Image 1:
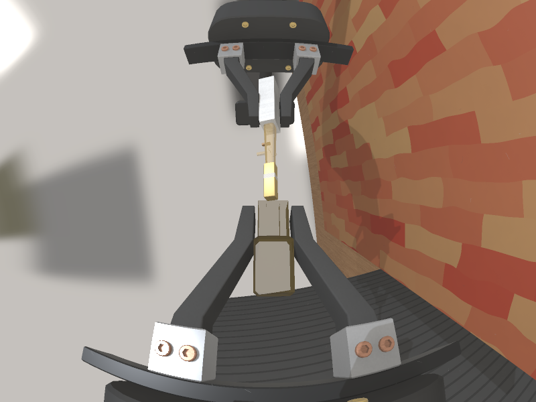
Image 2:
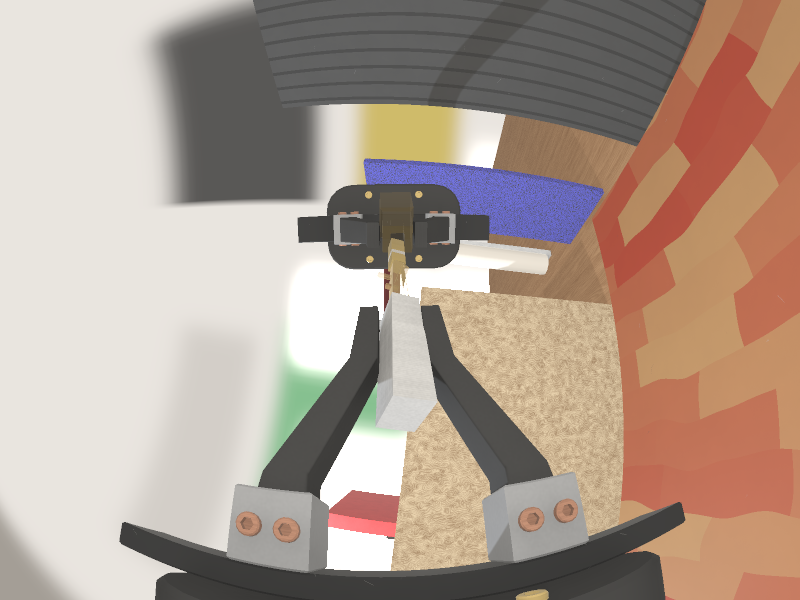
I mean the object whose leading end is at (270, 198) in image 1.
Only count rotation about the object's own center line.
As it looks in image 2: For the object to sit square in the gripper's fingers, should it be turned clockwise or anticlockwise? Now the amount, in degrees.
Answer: anticlockwise, 17°

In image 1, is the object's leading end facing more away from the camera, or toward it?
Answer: toward

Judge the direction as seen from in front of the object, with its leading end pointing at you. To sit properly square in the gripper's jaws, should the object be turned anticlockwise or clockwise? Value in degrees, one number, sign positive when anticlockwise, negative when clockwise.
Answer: -17
